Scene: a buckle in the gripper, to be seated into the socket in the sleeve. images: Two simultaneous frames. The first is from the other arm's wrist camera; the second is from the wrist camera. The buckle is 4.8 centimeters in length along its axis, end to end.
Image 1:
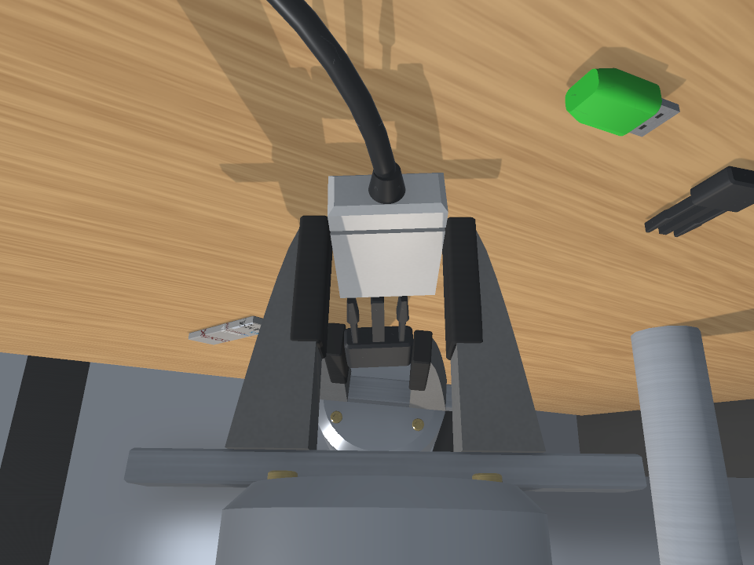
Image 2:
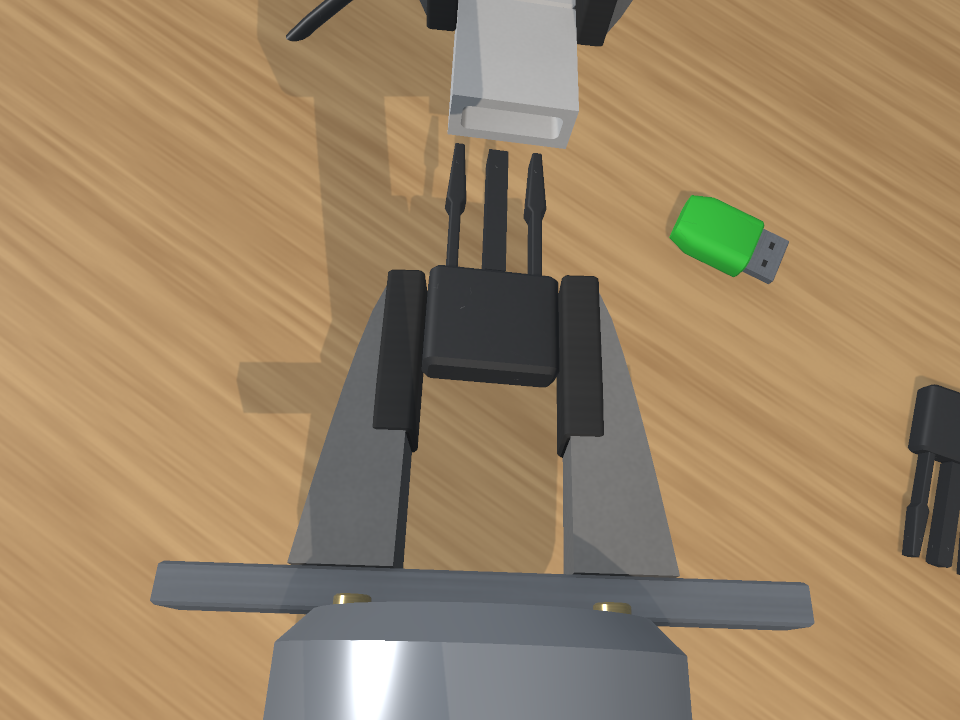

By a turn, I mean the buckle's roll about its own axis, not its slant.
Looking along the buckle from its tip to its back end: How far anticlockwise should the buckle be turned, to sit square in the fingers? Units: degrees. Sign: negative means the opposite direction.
-8
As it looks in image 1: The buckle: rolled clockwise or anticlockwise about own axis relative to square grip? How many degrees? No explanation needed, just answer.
8 degrees anticlockwise
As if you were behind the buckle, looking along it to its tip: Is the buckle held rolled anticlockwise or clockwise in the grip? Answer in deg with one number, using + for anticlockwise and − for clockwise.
-8
